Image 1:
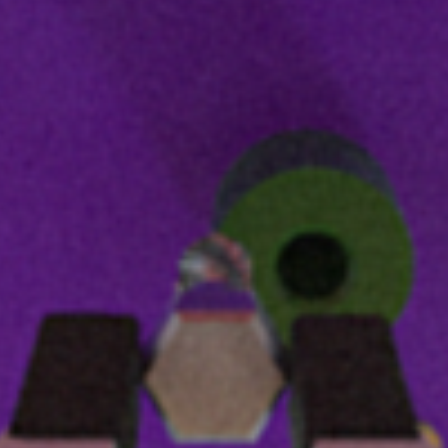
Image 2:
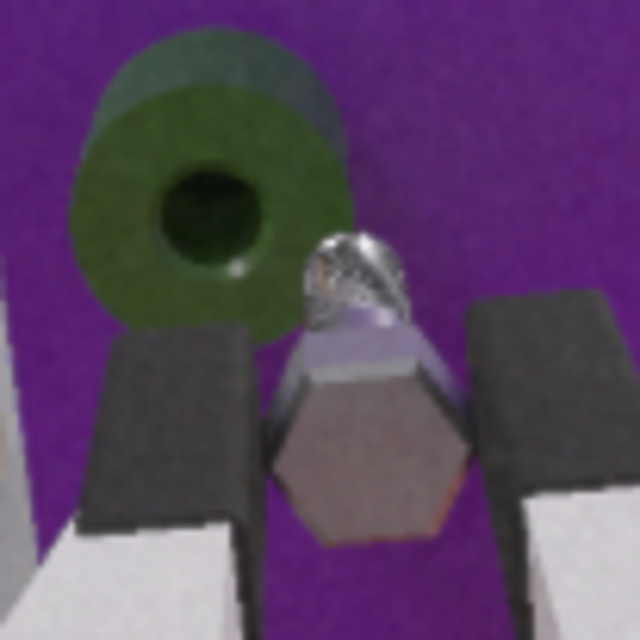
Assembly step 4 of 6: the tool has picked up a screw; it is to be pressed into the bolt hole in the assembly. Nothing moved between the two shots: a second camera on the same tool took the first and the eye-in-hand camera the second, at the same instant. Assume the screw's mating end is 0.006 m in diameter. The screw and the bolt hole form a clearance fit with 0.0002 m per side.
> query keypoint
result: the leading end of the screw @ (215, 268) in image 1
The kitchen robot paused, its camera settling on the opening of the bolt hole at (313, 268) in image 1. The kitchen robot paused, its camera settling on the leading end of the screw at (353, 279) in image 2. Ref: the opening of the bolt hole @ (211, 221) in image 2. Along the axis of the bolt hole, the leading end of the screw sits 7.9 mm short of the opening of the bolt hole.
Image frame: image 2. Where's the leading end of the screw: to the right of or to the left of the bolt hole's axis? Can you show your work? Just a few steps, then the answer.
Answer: Tip at (353, 279), bolt hole at (211, 221)
Gap along the axis ≈ 7.9 mm
Pushed straight in, it lands at (350, 240)
Its miss has a component of 138.6 px right
Scale that way ≈ 16.16 px/mm
Offset = 138.6 / 16.16 = 8.6 mm
=> Right
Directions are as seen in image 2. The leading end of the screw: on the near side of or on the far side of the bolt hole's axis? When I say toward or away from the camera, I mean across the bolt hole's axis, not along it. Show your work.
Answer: Image 2: tip at (353, 279), bolt hole at (211, 221)
Image 1: tip at (215, 268), bolt hole at (313, 268)
Let g be the gap along the axis, d the offset away from image 2's camera, and s the offset to the right in image 2
s ≈ 8.6 mm
In image 2 it looks 2.7 mm out along the axis: 0.28 g + 0.95 d - 0.1 s = 2.7
In image 1 it looks -1.3 mm out along the axis: 0.27 g - 0.92 d - 0.27 s = -1.3
Solving: g = 8.3 mm, d = 1.3 mm
=> Far side
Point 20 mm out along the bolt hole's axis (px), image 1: (325, 339)
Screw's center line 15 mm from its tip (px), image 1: (215, 323)
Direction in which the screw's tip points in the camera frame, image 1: [0.00, -0.31, 0.95]
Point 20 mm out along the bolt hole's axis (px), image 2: (201, 325)
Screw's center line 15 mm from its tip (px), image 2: (362, 365)
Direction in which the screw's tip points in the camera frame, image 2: [0.00, -0.28, 0.96]
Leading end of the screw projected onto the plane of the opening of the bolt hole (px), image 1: (215, 243)
